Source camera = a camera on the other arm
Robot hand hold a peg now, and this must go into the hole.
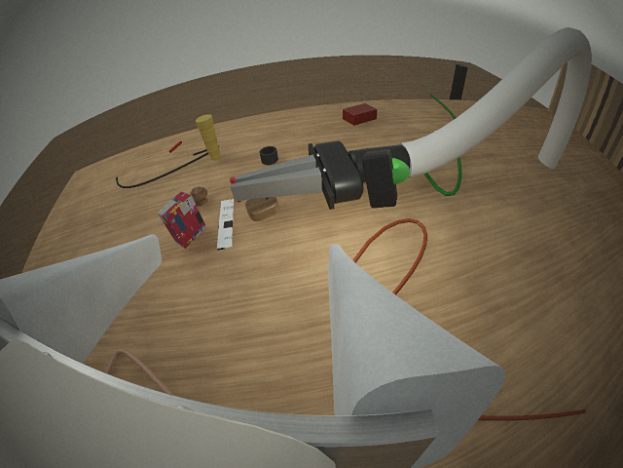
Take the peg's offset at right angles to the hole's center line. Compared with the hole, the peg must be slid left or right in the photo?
Right
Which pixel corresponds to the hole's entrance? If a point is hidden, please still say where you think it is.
[264, 198]
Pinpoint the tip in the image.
[239, 201]
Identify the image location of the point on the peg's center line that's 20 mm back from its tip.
[235, 190]
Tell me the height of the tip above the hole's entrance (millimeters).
0.2 mm
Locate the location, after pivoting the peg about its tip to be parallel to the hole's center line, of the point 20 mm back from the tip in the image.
[235, 190]
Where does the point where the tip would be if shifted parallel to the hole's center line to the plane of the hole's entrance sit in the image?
[239, 201]
